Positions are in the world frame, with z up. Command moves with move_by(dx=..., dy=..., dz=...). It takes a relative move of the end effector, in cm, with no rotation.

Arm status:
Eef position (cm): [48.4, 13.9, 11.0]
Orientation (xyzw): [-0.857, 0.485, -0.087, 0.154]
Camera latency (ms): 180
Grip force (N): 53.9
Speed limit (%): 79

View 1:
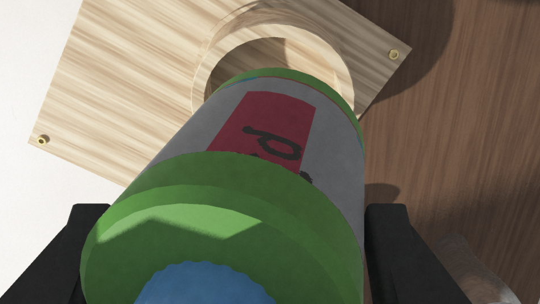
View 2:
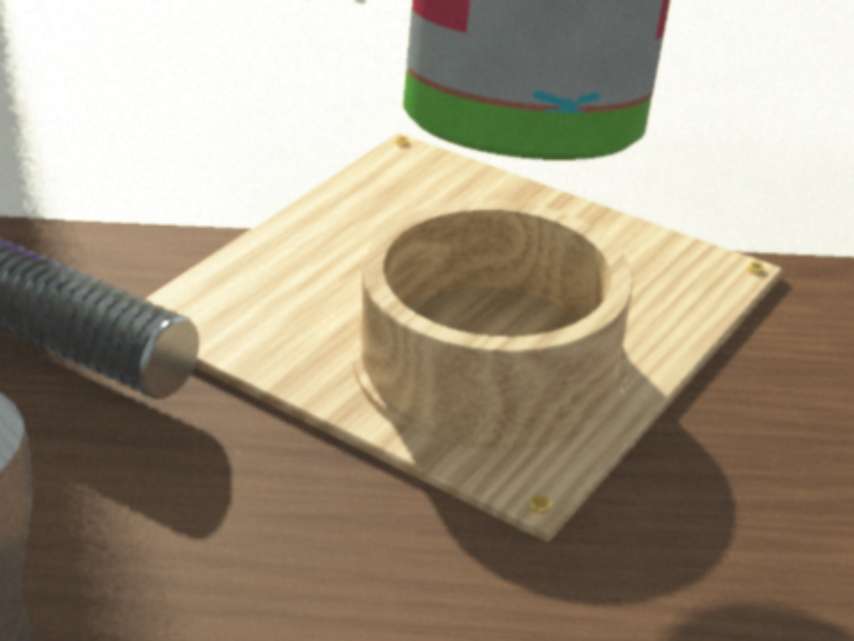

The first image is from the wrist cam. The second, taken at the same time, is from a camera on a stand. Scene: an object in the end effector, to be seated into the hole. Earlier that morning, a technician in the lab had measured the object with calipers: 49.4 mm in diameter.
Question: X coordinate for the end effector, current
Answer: 48.4
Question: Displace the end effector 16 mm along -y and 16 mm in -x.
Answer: move_by(dx=-1.6, dy=-1.6, dz=0.0)
